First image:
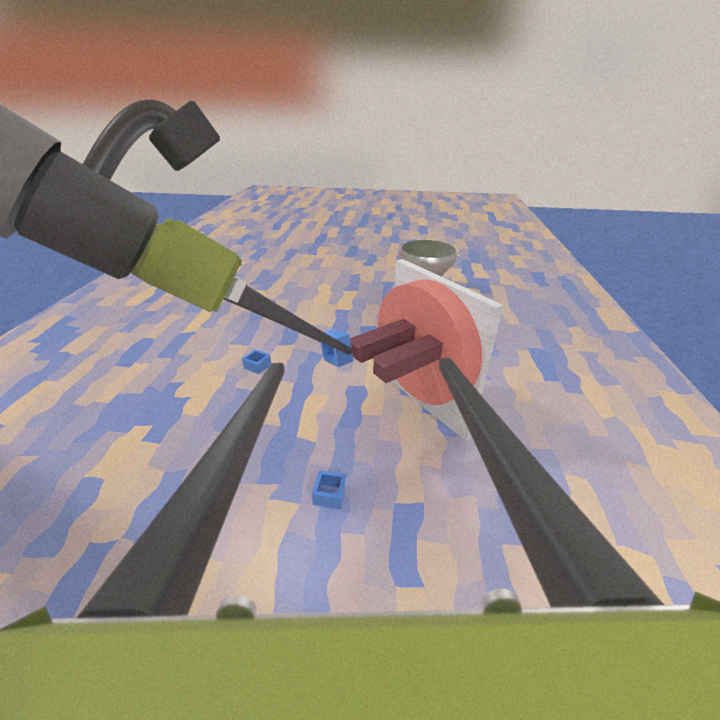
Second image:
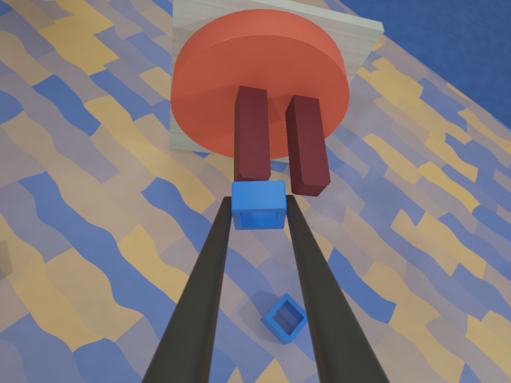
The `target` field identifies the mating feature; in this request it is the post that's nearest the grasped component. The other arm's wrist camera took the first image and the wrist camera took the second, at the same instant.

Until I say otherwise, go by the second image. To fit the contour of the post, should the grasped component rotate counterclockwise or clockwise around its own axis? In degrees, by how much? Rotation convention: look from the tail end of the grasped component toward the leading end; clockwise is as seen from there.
15 degrees clockwise
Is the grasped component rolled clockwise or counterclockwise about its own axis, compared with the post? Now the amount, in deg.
15 degrees counterclockwise
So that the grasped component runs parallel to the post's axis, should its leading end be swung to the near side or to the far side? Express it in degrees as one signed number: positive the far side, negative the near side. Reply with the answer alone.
0
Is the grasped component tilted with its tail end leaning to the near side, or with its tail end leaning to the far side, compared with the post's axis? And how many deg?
0 degrees
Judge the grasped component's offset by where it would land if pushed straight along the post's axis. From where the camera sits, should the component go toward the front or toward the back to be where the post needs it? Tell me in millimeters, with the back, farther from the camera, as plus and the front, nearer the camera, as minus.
+11 mm
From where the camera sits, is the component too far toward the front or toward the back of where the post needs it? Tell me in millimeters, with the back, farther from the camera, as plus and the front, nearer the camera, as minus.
-11 mm
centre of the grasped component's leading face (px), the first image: [343, 344]
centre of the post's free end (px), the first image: [353, 351]
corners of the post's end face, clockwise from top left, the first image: [349, 341], [358, 348], [357, 361], [349, 354]
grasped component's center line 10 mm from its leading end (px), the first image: [333, 348]
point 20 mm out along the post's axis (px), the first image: [334, 358]
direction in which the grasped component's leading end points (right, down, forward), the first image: [0.81, -0.32, 0.48]
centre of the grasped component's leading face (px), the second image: [258, 193]
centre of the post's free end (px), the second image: [251, 184]
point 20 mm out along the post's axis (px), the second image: [252, 218]
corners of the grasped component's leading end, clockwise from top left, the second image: [231, 181], [284, 179], [282, 203], [235, 204]
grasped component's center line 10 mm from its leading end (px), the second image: [259, 211]
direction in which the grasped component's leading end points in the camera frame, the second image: [-0.02, -0.88, 0.47]
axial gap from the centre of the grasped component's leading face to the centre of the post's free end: 11 mm
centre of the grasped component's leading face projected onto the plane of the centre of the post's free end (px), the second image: [258, 174]
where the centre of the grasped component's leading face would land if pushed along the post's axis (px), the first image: [354, 340]
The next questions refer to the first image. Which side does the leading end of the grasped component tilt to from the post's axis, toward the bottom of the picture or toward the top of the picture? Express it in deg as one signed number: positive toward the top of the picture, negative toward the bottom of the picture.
0
